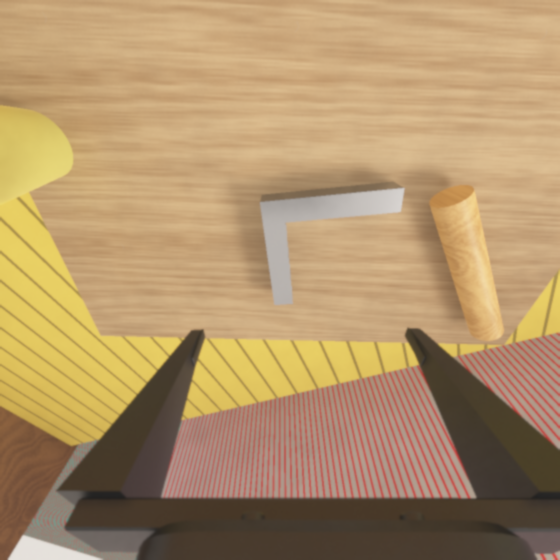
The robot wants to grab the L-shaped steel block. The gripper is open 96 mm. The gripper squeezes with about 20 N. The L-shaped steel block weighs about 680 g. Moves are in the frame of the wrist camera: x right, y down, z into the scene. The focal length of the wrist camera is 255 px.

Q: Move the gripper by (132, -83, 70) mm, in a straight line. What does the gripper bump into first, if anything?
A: Nothing

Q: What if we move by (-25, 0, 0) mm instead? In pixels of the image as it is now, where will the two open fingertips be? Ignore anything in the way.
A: (153, 332) and (353, 331)

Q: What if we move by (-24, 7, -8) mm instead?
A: (146, 352) and (360, 351)
